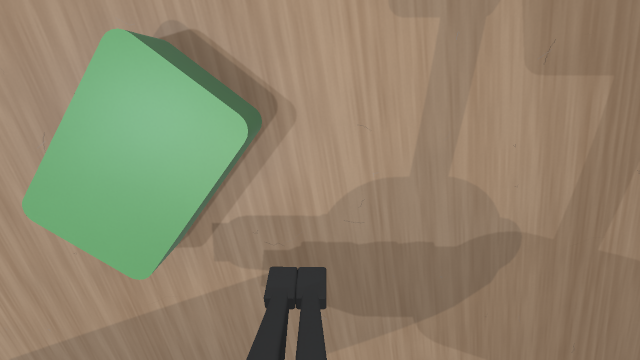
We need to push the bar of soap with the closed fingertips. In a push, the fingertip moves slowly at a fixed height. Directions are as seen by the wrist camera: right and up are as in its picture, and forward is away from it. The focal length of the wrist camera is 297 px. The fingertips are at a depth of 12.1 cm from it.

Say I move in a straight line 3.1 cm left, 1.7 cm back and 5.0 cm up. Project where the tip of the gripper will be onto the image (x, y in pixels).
(207, 142)

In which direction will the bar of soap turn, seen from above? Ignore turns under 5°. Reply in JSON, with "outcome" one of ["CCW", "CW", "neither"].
{"outcome": "CCW"}
